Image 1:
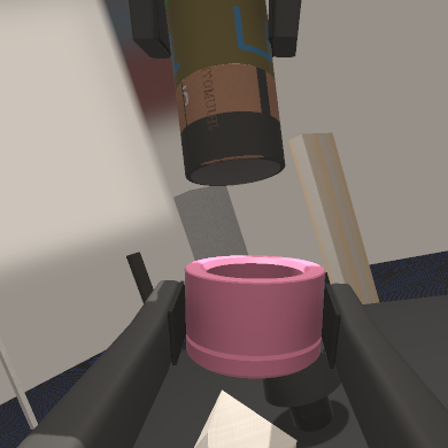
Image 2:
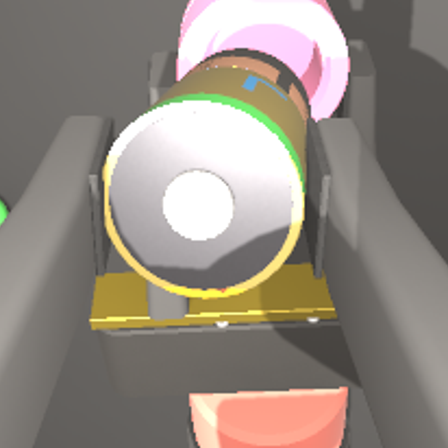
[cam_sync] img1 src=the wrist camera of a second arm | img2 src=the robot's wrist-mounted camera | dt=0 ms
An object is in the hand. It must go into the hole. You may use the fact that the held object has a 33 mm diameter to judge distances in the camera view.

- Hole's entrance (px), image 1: (254, 266)
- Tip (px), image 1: (235, 173)
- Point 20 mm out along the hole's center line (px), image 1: (255, 207)
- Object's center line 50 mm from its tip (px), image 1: (218, 23)
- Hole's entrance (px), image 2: (262, 72)
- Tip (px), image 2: (241, 117)
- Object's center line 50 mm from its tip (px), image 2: (209, 182)
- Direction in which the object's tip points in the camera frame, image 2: [0.15, -0.25, 0.96]
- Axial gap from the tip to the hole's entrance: 31 mm
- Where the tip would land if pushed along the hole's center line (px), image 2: (237, 68)
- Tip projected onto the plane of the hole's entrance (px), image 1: (235, 265)
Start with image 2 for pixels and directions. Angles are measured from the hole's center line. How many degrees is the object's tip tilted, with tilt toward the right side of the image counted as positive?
6.8°
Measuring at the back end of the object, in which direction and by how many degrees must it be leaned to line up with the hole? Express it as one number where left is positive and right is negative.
-6.8°
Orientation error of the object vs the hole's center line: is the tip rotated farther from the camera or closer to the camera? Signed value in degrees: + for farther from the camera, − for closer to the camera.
13.3
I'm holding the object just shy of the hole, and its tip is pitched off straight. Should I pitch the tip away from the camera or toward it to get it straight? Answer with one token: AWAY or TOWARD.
TOWARD
